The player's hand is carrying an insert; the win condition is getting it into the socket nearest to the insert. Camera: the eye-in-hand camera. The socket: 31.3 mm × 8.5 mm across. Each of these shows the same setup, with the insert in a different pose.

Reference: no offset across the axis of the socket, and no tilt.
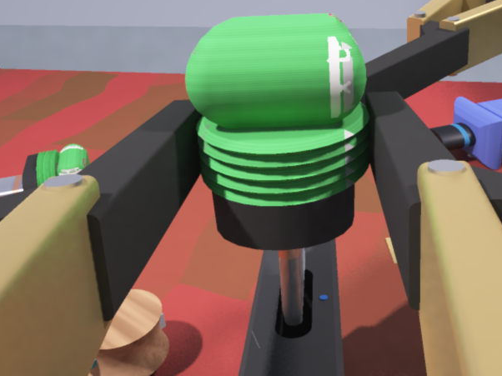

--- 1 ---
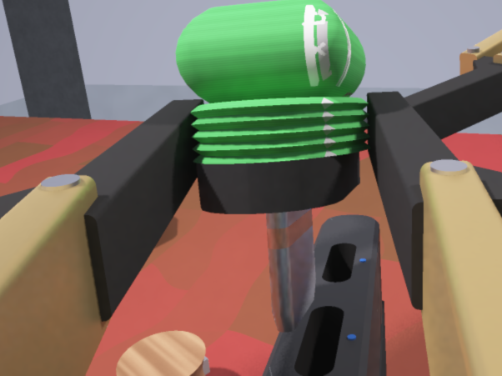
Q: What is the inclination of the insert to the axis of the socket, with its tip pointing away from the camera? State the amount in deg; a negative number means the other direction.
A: -8
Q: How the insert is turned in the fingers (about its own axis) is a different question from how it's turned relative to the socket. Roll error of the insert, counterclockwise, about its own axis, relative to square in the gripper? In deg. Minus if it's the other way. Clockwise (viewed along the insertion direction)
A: -11
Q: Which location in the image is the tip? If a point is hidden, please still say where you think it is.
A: [297, 313]
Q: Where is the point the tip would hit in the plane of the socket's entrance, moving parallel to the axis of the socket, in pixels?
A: [298, 337]
